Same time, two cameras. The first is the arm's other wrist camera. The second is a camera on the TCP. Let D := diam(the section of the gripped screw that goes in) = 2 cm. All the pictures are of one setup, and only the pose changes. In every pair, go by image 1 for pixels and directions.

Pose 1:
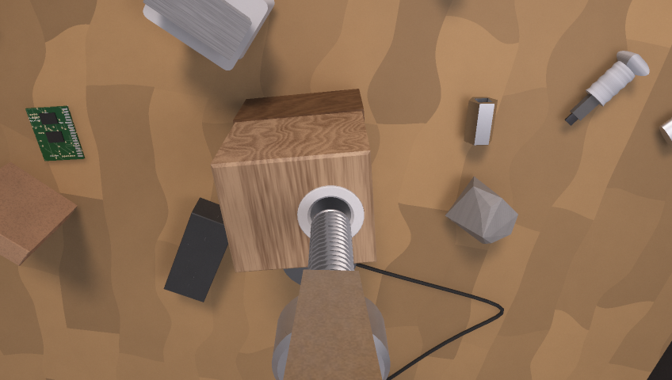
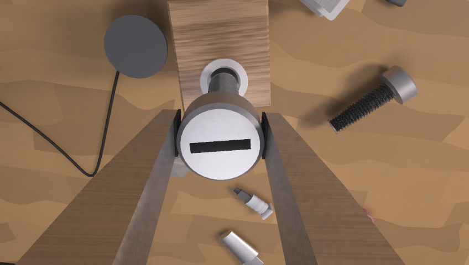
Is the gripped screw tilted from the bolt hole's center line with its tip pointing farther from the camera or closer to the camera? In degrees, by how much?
0°
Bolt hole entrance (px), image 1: (330,216)
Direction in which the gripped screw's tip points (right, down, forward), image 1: [0.00, -0.45, 0.89]
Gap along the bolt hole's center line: 8.9 mm

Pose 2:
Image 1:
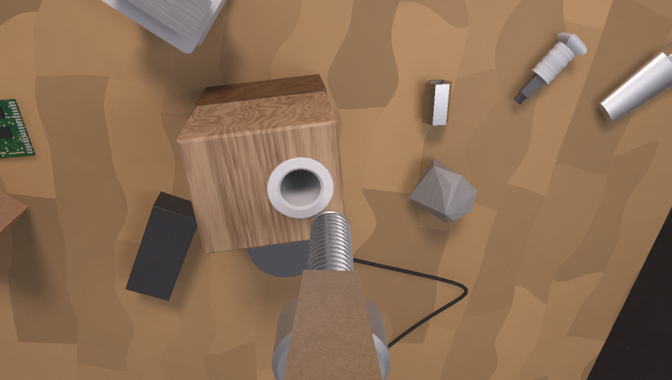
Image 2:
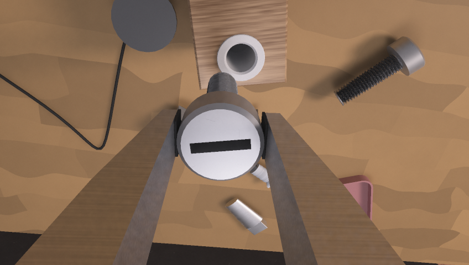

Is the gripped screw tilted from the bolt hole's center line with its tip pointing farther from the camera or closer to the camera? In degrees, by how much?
1° closer
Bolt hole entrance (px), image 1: (300,189)
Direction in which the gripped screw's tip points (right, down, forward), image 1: [0.00, -0.44, 0.90]
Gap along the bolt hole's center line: 17.1 mm

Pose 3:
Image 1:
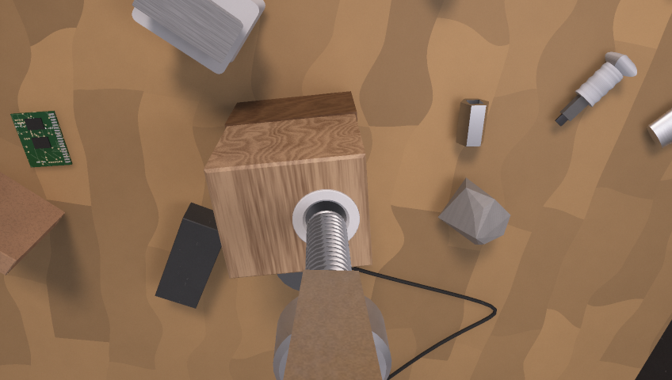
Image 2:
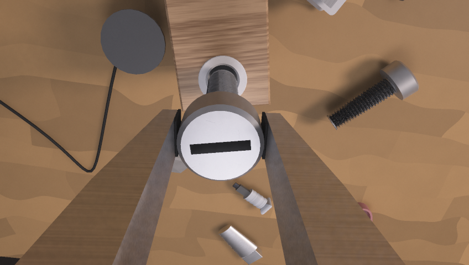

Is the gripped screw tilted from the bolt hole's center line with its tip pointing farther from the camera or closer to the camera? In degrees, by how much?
0°
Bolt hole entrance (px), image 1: (326,220)
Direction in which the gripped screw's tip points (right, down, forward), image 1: [-0.03, -0.44, 0.90]
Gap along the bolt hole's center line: 6.4 mm

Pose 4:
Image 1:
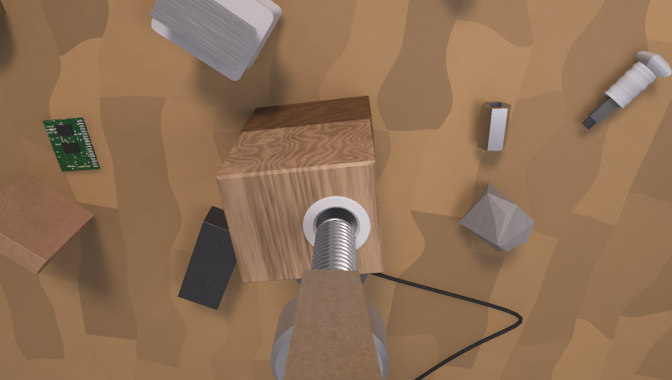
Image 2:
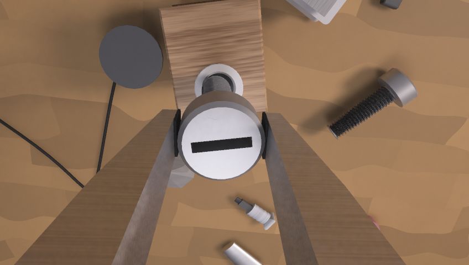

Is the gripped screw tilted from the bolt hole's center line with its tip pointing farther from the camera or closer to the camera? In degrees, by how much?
3° farther
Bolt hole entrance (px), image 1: (336,227)
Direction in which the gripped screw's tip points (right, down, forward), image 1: [0.04, -0.39, 0.92]
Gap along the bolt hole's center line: 4.5 mm
